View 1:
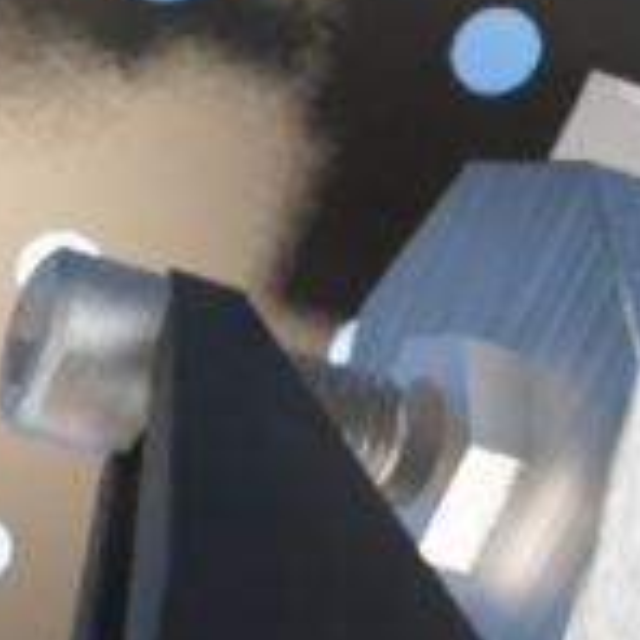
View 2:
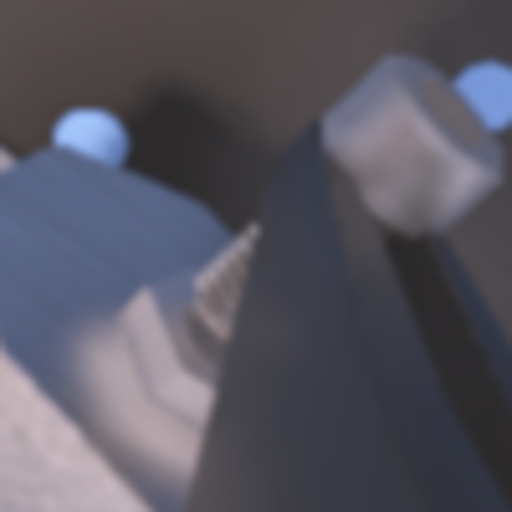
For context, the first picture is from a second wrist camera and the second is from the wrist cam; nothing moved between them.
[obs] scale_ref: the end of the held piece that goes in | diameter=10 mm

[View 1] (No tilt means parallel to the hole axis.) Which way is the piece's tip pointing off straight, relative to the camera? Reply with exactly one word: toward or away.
away
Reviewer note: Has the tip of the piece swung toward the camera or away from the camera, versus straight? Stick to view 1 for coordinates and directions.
The tip has swung 4° away from the camera.
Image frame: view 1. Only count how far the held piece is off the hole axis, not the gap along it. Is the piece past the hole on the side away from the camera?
Yes
